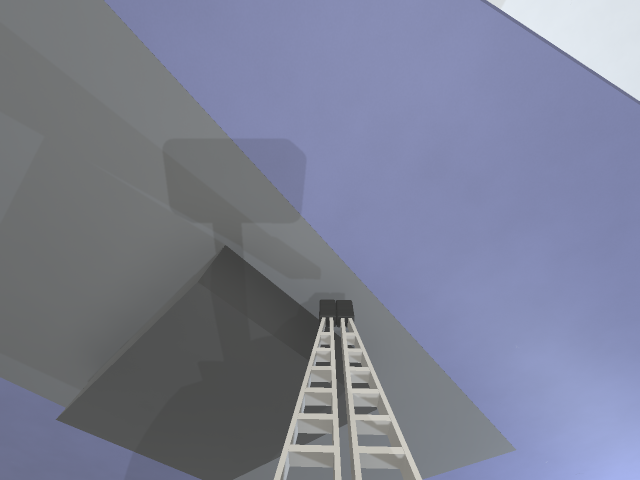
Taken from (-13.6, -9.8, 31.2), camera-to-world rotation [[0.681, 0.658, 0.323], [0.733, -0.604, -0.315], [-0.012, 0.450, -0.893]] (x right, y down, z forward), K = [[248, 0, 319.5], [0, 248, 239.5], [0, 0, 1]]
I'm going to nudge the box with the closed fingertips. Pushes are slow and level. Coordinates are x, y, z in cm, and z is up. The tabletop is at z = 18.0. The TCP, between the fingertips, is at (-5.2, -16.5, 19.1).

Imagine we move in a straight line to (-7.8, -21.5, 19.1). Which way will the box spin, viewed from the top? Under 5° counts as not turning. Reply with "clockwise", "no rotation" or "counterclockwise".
counterclockwise
